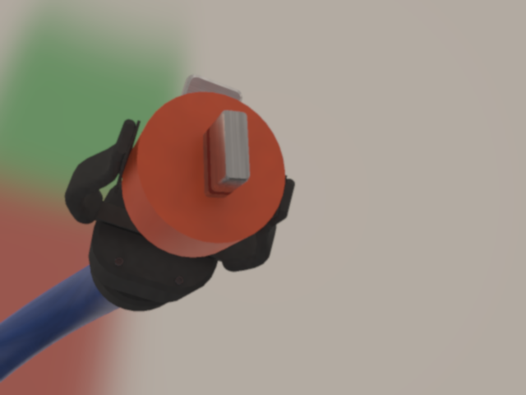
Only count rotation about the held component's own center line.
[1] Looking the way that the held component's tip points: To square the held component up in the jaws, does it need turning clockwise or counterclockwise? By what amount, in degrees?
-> 18° counterclockwise
